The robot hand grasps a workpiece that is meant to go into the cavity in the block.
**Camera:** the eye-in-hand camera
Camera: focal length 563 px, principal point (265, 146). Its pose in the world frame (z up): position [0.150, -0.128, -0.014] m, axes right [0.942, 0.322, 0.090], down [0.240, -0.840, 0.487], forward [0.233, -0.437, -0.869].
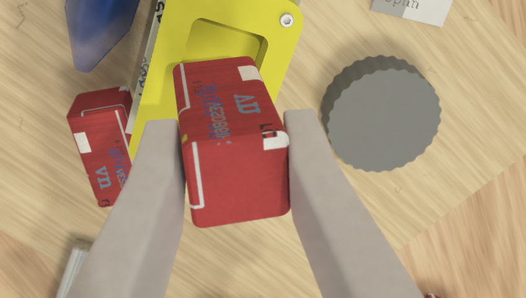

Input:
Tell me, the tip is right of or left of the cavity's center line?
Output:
Left
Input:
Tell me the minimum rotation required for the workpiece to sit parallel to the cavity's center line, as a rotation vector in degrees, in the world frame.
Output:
[0, -6, 0]
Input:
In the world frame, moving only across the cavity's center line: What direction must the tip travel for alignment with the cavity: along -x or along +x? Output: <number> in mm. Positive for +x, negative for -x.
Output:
0.7
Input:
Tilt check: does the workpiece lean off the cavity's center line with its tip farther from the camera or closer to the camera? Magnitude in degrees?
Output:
2 degrees closer
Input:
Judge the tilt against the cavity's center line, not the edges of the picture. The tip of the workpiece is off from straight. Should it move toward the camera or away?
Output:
away
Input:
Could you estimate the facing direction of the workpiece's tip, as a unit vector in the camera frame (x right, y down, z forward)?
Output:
[-0.19, -0.50, 0.84]
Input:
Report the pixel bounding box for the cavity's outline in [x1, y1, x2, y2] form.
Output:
[173, 15, 271, 107]
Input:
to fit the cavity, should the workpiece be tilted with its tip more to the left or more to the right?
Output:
right
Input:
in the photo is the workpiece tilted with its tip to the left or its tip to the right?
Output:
left
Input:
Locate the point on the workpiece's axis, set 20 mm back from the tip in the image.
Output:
(225, 130)
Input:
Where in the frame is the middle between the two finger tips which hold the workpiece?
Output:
(233, 144)
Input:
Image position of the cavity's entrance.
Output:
(221, 63)
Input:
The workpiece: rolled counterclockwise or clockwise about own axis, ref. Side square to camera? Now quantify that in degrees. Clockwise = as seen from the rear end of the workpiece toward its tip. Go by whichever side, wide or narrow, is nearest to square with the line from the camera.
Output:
8 degrees clockwise
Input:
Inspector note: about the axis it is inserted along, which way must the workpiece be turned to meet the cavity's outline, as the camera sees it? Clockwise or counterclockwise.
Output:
clockwise
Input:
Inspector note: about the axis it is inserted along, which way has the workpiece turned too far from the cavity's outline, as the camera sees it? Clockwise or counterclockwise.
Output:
counterclockwise
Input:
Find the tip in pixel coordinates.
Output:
(216, 95)
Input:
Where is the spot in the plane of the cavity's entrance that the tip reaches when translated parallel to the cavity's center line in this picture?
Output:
(215, 74)
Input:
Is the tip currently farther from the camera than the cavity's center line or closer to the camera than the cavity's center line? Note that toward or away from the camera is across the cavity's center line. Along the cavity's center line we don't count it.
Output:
Farther
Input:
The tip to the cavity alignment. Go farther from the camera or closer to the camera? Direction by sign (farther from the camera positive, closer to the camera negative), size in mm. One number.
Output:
-3.5
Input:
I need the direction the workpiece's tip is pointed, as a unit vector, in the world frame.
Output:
[-0.10, -0.01, -0.99]
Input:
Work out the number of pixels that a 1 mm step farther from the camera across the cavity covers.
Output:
3.1
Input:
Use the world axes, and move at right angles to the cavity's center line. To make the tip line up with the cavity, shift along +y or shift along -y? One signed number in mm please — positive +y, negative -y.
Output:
4.0
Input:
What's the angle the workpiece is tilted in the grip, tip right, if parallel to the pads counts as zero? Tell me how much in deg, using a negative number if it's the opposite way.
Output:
-7
